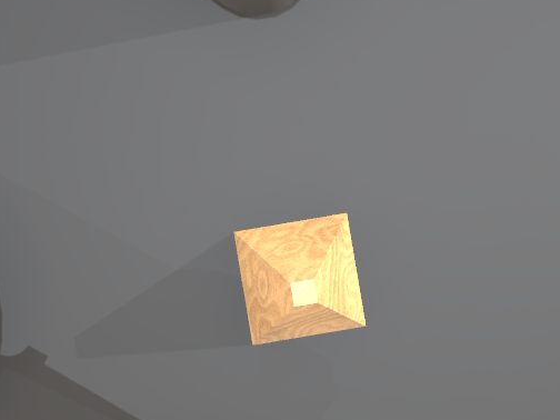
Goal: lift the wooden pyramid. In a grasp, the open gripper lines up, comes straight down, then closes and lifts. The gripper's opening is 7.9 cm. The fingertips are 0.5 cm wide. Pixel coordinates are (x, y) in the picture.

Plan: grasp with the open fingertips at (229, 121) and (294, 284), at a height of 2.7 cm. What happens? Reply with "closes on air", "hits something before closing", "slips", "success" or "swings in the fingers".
hits something before closing
